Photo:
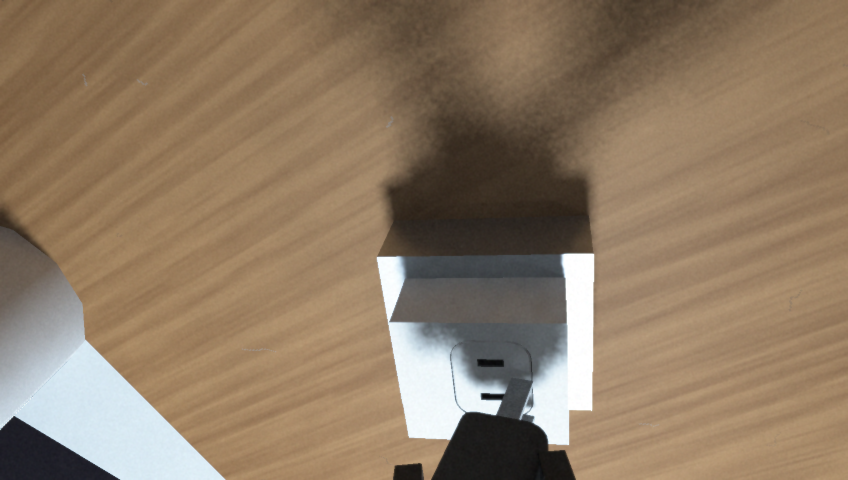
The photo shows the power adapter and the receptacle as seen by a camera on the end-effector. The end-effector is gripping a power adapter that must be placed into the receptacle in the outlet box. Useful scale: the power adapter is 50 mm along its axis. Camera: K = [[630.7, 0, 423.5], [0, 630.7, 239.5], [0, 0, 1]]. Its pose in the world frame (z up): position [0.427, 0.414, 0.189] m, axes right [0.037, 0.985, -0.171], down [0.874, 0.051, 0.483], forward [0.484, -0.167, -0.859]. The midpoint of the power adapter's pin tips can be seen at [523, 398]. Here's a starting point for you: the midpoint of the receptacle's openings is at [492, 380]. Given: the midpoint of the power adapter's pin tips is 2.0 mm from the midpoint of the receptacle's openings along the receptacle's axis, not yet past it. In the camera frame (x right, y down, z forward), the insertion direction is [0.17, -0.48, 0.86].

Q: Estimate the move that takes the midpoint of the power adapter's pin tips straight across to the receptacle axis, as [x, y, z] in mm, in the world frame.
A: [-3.8, -9.3, 0.0]
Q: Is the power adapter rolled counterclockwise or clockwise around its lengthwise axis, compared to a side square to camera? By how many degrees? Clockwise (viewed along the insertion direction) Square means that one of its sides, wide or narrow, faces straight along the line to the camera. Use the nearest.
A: counterclockwise, 18 deg
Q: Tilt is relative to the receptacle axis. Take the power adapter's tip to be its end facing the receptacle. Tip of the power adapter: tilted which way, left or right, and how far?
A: 12° to the right
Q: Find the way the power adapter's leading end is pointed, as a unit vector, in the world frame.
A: [0.02, 0.21, -0.98]
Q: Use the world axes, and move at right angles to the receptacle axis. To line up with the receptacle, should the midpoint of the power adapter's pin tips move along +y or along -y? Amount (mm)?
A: -y, 9 mm
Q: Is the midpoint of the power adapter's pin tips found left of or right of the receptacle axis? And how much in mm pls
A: right, 9 mm
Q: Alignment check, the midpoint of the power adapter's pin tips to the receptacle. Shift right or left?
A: left
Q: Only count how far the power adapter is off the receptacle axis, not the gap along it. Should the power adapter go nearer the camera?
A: Yes
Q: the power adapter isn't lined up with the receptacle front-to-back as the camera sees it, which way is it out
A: back, away from the camera
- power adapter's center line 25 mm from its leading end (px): [499, 461]
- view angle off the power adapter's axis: 43 deg
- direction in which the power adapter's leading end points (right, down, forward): [0.37, -0.44, 0.82]
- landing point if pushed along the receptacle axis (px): [523, 393]
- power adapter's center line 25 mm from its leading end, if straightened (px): [520, 466]
